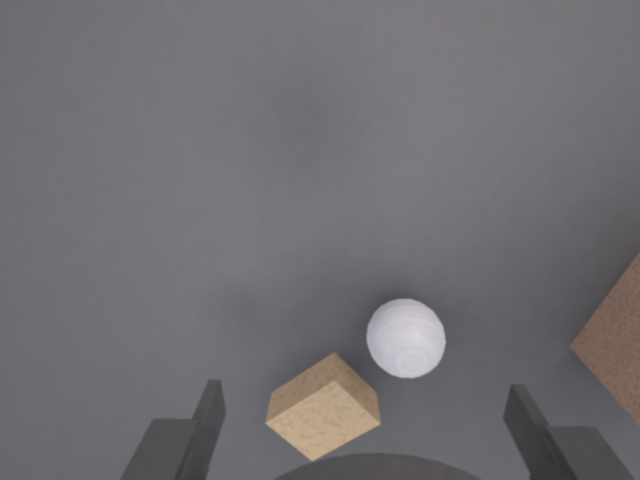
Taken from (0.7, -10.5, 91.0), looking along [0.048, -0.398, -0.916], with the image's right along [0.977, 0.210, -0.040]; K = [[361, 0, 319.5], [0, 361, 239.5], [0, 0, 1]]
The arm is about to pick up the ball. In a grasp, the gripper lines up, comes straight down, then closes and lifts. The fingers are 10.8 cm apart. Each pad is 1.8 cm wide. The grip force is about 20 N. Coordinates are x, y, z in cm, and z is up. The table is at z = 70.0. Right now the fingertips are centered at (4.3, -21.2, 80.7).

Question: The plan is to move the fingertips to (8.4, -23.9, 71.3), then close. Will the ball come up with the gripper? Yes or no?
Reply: Yes

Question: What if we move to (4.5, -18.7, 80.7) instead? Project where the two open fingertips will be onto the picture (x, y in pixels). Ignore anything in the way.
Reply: (237, 347) and (541, 350)

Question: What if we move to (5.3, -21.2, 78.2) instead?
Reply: (260, 356) and (502, 359)

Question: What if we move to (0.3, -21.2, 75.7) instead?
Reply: (174, 305) and (387, 306)

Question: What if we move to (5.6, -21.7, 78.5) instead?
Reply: (264, 371) and (508, 374)

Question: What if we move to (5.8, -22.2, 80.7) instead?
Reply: (259, 421) and (532, 426)

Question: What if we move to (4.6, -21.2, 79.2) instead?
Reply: (240, 370) and (496, 373)

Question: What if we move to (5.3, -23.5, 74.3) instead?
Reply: (269, 340) and (458, 342)

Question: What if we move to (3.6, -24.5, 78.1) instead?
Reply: (217, 400) and (440, 404)
